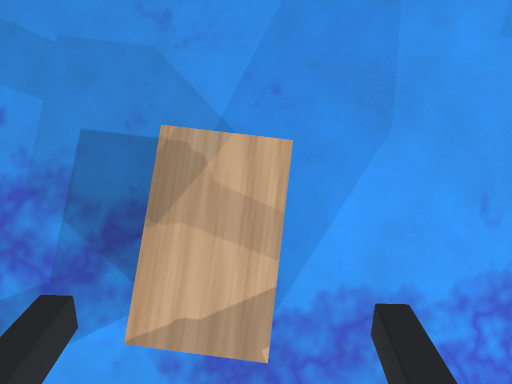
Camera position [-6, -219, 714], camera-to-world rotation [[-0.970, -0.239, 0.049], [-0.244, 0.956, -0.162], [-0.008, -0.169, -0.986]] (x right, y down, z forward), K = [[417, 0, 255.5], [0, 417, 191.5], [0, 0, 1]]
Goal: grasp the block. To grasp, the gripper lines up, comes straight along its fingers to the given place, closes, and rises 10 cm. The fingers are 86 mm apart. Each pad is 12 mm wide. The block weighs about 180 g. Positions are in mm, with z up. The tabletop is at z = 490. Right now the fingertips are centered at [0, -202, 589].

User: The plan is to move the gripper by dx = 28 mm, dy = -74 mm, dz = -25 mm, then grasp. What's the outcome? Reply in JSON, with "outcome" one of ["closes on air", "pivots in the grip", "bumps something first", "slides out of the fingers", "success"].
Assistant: {"outcome": "closes on air"}

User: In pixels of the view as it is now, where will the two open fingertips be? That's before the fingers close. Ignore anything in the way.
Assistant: [95, 93] and [320, 97]

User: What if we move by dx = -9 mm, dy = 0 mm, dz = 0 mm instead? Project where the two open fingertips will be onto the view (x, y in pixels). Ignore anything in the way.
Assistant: [104, 320] and [403, 328]

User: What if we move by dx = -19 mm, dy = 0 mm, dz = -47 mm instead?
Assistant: [173, 311] and [388, 316]

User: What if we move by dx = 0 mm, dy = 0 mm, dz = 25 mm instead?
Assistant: [28, 325] and [402, 335]

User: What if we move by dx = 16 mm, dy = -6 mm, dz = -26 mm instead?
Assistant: [71, 276] and [312, 282]
